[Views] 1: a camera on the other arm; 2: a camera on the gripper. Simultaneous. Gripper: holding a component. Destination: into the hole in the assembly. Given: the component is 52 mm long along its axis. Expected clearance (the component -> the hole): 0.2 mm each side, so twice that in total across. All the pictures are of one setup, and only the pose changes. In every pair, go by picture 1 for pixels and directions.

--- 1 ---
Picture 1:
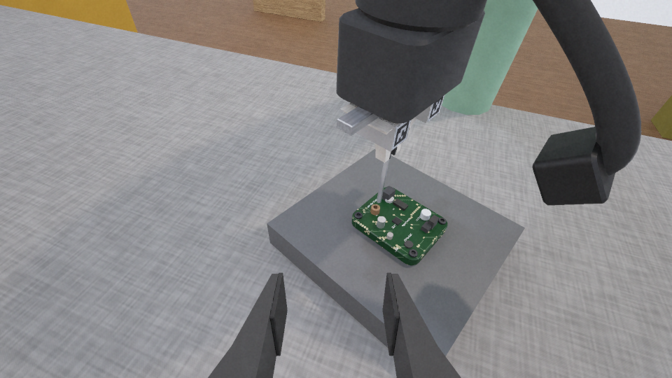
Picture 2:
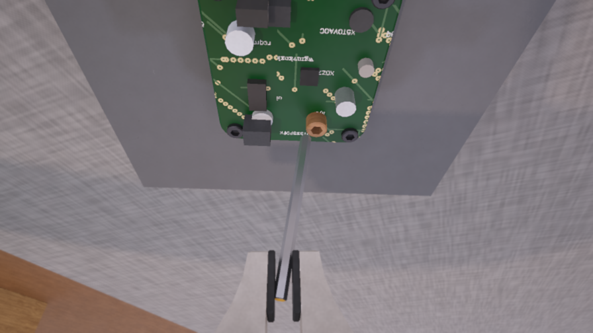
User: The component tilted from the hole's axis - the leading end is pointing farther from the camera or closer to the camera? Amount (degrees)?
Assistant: Closer, 8.7°
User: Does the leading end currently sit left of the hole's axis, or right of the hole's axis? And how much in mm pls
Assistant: Right, 1.5 mm
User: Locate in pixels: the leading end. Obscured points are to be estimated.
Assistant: (378,201)

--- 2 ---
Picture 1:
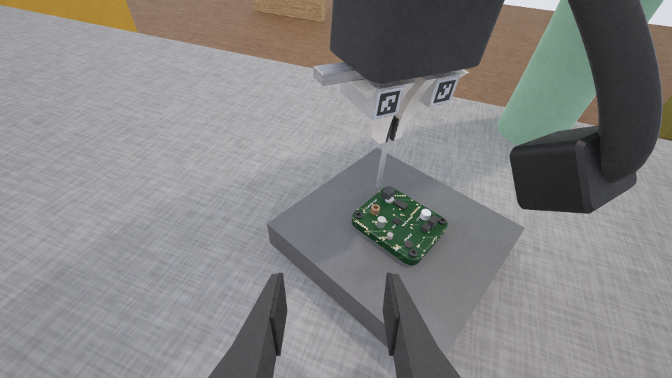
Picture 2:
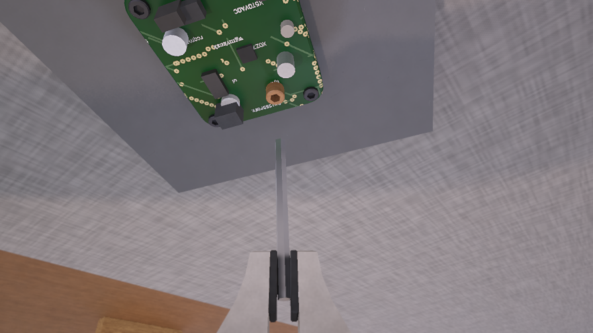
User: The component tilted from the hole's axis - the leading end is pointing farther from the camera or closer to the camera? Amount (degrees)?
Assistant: Closer, 1.3°
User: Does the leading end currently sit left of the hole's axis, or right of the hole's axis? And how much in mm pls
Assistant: Left, 1.2 mm
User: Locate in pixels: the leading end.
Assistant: (378,186)

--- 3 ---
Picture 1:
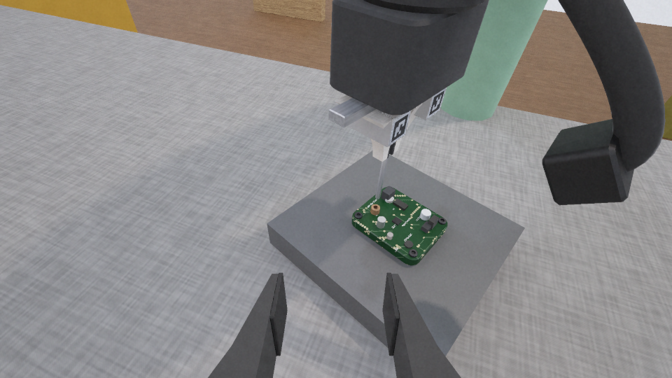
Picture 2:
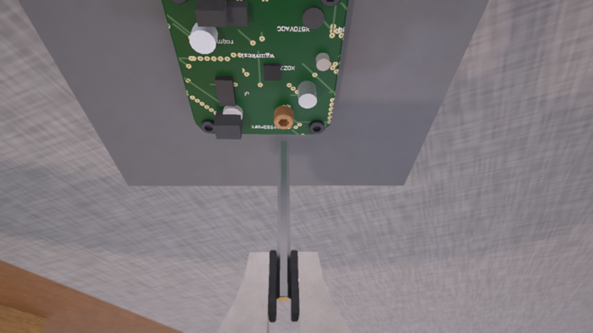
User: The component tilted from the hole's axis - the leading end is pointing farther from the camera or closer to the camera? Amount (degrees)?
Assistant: 0.0°
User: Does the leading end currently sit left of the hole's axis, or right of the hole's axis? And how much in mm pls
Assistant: 0.0 mm
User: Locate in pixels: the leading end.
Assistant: (377,197)

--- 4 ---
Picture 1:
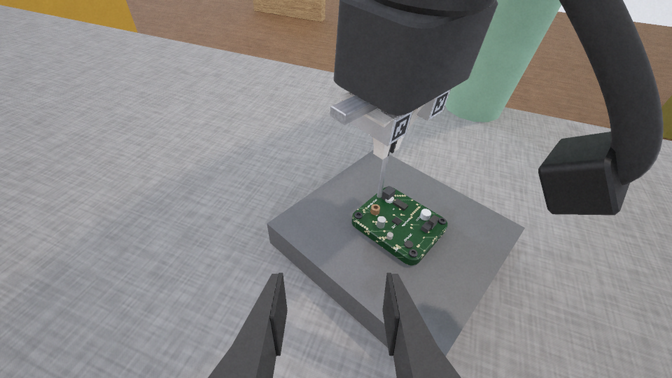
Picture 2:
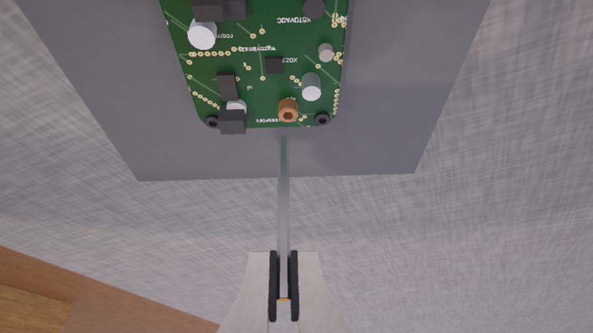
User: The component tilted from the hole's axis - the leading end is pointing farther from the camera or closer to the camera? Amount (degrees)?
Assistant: Closer, 0.6°
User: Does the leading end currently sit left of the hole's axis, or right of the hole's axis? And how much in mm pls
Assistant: Right, 1.0 mm
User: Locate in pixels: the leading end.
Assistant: (379,196)

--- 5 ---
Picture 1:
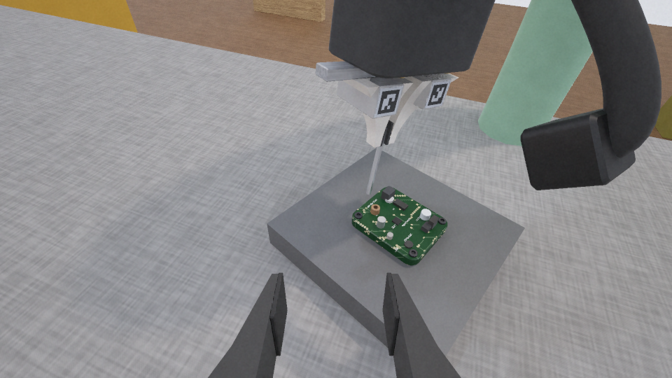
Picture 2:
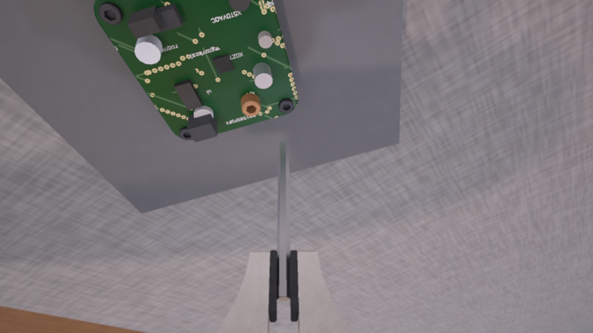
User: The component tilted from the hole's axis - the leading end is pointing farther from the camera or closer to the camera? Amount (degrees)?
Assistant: Closer, 7.9°
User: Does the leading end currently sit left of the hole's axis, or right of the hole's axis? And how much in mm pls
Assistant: Left, 7.2 mm
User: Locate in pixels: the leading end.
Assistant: (368,193)

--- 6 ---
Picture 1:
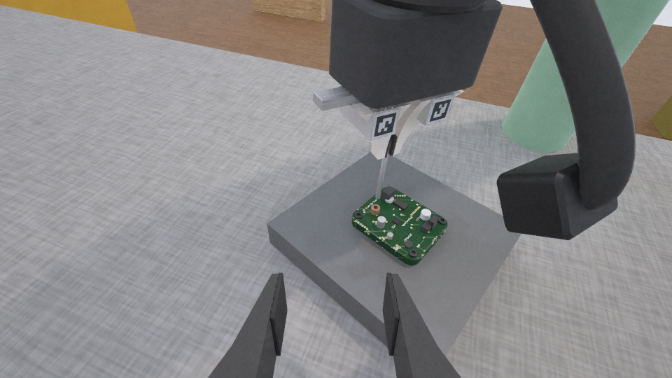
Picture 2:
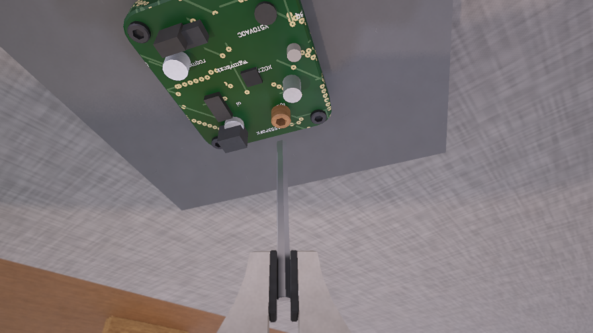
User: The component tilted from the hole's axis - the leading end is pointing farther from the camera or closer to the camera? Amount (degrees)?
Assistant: Closer, 0.1°
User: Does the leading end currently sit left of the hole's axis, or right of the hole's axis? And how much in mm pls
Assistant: 0.0 mm
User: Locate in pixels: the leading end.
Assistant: (377,197)
